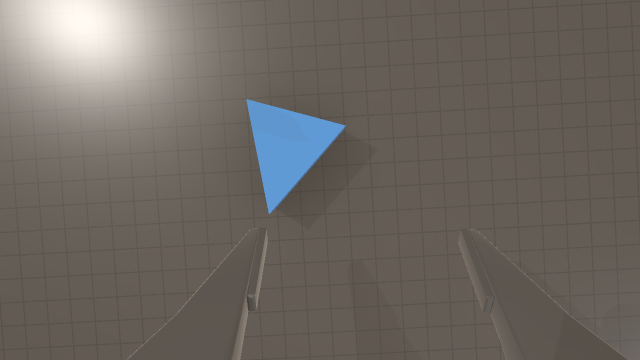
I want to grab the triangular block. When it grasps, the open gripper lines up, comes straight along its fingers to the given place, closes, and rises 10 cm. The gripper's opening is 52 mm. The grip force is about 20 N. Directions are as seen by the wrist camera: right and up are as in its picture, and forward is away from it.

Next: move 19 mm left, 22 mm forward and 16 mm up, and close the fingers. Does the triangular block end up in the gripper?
No
